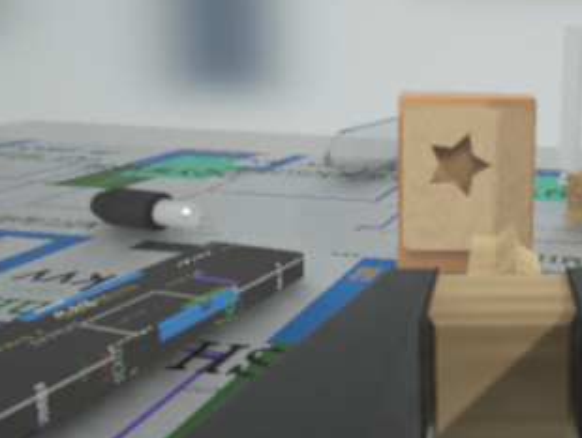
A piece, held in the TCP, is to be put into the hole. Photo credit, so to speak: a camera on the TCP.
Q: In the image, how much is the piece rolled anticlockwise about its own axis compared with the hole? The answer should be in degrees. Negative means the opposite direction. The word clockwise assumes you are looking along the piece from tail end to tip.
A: +2
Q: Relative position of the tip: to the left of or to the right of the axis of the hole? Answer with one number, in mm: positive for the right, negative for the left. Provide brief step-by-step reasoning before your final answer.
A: Tip at (502, 255), hole at (457, 165)
Gap along the axis ≈ 45.0 mm
Pushed straight in, it lands at (490, 200)
Its miss has a component of 32.6 px to the right
Scale that way ≈ 3.82 px/mm
Offset = 32.6 / 3.82 = 8.5 mm
=> +8.5
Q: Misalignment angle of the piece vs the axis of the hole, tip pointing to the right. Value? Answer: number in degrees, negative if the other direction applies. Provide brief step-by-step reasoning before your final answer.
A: Tip at (502, 255)
50 mm back along its center line: (502, 382)
If it were straight, that would be at (529, 384)
The difference has a component of 26.4 px to the left
At about 7.98 px/mm, that's 26.4 / 7.98 = 3.3 mm
Its tail end leans asin(3.3 / 50) = 4° that way, so its tip points to the right
=> +4
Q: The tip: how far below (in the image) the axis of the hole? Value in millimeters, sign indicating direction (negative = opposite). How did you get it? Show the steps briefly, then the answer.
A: Tip at (502, 255), hole at (457, 165)
Gap along the axis ≈ 45.0 mm
Pushed straight in, it lands at (490, 200)
Its miss has a component of 35.1 px toward the bottom of the picture
Scale that way ≈ 3.73 px/mm
Offset = 35.1 / 3.73 = 9.4 mm
=> +9.4
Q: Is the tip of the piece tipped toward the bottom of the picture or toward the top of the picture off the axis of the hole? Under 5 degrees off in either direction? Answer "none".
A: none
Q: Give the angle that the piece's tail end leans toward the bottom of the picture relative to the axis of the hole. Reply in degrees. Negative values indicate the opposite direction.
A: 0
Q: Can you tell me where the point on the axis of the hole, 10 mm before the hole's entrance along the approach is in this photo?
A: (457, 173)
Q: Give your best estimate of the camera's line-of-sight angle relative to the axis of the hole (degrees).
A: 11
